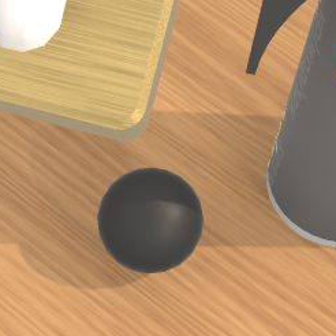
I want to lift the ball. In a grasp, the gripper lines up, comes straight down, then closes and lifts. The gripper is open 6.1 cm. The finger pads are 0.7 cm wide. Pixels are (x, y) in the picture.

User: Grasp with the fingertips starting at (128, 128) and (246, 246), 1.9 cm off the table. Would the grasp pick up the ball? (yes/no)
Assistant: no
